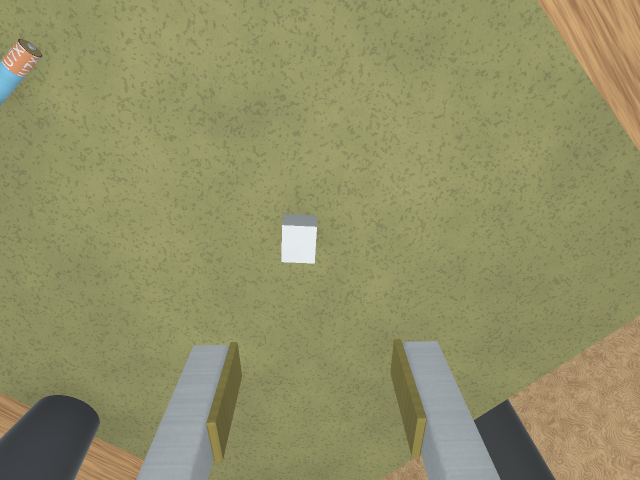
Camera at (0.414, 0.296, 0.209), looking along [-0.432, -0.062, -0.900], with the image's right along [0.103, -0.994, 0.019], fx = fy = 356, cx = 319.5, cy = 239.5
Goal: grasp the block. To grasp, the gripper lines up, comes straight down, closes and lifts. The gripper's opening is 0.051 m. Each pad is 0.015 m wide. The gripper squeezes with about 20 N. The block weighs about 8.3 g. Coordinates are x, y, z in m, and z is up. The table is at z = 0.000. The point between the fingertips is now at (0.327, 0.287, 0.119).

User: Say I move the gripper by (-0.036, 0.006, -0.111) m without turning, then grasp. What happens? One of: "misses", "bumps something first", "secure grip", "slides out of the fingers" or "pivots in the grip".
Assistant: misses
